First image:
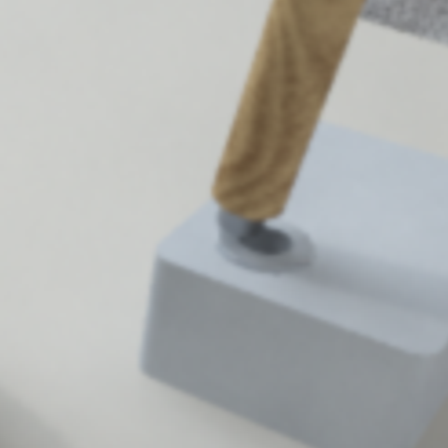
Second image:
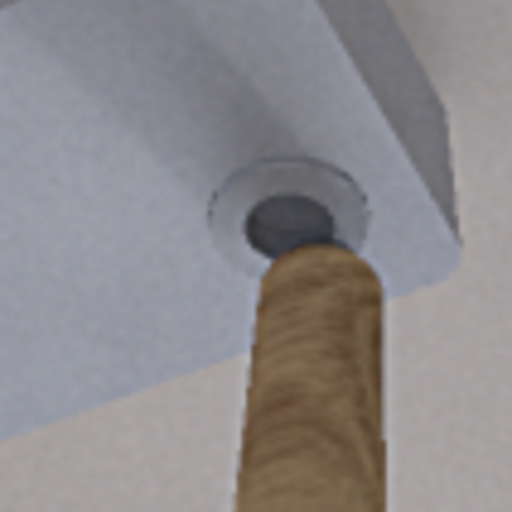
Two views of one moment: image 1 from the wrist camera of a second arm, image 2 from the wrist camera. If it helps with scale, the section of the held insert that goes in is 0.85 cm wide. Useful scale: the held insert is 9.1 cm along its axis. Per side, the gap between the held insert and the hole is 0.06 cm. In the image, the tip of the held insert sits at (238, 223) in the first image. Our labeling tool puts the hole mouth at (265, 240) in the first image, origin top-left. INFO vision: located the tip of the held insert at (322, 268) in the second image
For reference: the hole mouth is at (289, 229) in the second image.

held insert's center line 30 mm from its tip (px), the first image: (293, 69)
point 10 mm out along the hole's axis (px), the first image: (277, 189)
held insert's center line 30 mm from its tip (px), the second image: (312, 451)
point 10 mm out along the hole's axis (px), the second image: (288, 292)
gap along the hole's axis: 2.1 mm
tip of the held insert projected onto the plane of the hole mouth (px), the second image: (322, 255)
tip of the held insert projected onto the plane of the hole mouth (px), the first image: (236, 234)

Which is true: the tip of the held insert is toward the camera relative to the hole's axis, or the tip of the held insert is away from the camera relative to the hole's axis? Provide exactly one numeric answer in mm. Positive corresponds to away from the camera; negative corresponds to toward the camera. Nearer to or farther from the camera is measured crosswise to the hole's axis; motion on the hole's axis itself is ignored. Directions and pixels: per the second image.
+3.6

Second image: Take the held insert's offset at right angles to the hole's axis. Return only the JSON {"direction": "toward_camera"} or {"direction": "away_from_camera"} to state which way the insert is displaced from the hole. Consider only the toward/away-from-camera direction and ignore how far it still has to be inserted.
{"direction": "away_from_camera"}

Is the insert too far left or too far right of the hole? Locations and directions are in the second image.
right

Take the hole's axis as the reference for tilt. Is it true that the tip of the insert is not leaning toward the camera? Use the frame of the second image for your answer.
Yes

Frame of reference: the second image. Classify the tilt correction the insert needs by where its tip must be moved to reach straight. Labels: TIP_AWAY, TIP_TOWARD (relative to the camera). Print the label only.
TIP_TOWARD

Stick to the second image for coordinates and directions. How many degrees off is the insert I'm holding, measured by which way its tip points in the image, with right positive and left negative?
2°

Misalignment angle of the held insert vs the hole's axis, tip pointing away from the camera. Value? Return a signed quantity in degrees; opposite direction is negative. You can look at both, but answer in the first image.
+4

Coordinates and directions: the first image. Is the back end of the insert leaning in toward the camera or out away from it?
toward

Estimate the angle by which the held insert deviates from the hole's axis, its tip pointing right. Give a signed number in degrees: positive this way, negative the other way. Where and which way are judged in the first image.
-7

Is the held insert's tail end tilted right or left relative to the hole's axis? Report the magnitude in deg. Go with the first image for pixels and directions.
right, 7°
